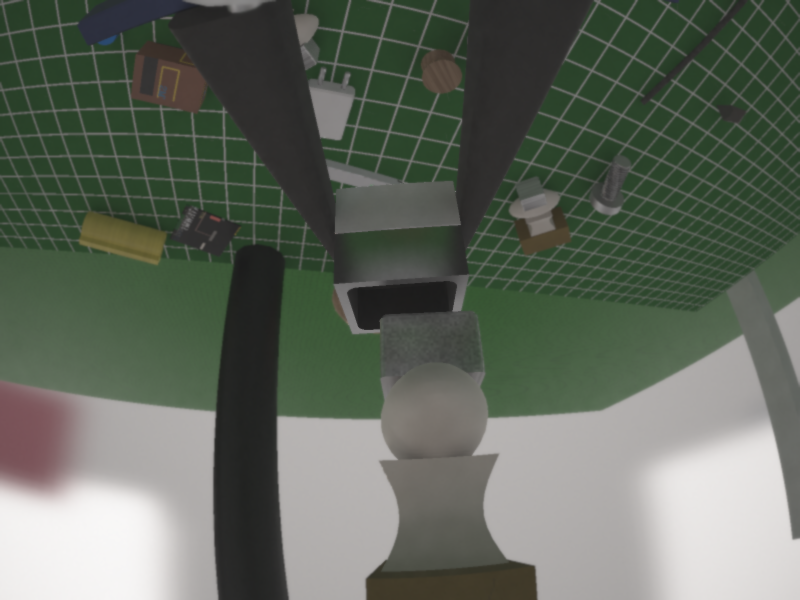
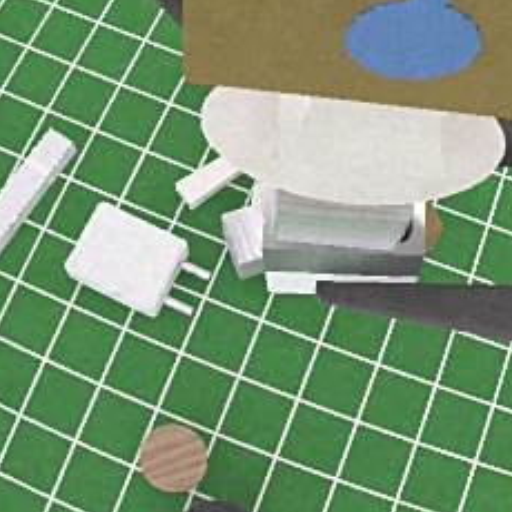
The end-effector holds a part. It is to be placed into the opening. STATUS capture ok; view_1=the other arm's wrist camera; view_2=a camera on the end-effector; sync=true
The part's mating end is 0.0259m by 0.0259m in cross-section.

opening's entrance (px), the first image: [403, 308]
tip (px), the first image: [427, 334]
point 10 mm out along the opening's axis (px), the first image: [405, 340]
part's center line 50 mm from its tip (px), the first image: [438, 512]
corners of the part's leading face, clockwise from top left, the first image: [381, 314], [474, 310], [465, 350], [387, 353]
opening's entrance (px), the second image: [346, 177]
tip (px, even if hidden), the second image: [336, 189]
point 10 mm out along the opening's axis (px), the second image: [347, 158]
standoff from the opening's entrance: 7.8 mm
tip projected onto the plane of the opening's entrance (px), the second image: [335, 203]
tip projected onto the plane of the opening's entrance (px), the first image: [425, 309]
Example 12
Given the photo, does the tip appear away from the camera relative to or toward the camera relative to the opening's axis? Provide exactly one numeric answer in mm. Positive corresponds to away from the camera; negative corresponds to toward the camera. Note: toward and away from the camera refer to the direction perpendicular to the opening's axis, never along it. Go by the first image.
2.2
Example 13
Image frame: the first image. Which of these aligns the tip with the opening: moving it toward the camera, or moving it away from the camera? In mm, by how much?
toward, 2.2 mm
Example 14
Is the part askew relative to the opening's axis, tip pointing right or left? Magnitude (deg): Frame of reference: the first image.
right, 1 degree
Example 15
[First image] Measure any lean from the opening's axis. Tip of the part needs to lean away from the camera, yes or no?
No
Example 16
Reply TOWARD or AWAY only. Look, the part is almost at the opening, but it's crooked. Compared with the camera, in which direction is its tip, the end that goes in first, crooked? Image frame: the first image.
AWAY
